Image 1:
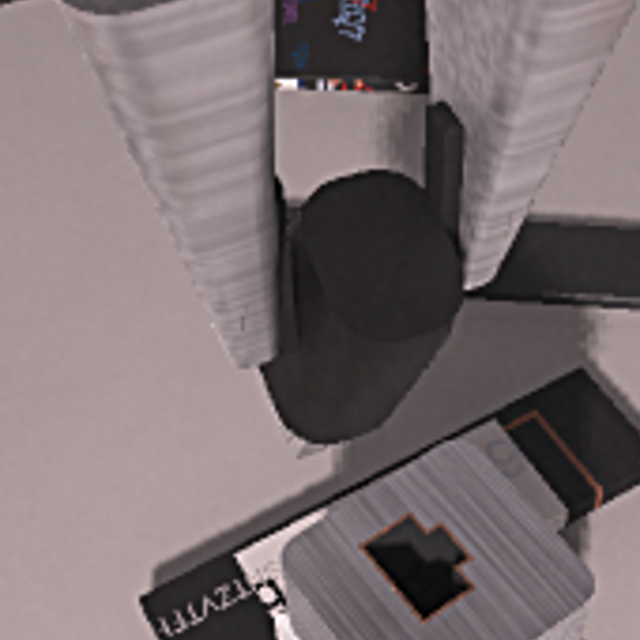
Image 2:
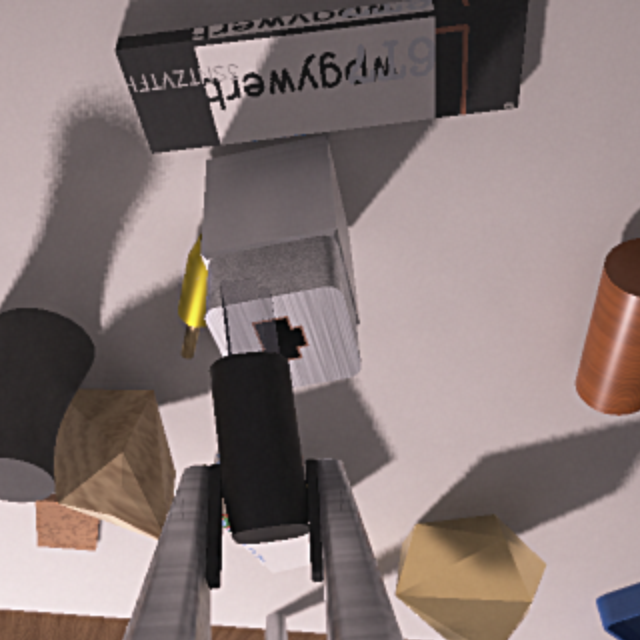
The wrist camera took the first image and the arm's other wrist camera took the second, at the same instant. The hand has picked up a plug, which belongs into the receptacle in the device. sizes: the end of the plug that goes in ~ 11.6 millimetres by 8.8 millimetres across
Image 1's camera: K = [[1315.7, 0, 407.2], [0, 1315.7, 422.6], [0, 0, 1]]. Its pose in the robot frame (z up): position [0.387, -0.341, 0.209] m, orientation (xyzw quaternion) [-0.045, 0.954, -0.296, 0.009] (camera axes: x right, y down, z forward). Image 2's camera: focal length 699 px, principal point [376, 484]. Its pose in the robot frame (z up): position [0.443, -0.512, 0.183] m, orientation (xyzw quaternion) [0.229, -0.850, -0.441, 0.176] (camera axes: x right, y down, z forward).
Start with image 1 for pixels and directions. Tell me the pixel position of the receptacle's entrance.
[416, 566]

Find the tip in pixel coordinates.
[301, 408]

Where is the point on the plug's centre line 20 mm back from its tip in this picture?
[332, 351]

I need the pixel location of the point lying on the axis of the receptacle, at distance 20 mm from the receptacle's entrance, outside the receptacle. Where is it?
[419, 477]

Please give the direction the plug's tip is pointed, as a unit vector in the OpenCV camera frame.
[-0.23, 0.29, 0.93]

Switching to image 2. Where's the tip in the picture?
[241, 295]

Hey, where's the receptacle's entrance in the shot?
[277, 340]

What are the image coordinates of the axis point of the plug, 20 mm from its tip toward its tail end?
[253, 396]

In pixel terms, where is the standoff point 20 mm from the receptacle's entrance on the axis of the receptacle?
[279, 411]

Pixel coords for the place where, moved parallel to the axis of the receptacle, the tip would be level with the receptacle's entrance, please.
[241, 263]

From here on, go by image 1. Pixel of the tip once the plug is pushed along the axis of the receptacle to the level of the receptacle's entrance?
[305, 449]

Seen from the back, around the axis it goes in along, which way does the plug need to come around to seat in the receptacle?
Counterclockwise

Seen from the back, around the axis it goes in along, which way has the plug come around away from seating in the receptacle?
Clockwise

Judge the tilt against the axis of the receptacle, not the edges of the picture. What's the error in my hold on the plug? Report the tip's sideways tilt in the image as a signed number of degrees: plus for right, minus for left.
-12°

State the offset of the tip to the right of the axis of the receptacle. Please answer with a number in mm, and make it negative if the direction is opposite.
-13

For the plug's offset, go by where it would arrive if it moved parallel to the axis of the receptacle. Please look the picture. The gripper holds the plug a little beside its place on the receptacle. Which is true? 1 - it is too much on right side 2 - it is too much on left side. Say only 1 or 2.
2

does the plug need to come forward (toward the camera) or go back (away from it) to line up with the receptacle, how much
forward, 17 mm

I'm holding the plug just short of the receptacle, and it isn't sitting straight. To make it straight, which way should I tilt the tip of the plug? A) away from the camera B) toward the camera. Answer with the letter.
B

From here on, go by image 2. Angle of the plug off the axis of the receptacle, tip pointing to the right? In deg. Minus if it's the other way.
-6

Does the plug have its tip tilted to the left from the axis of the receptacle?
yes
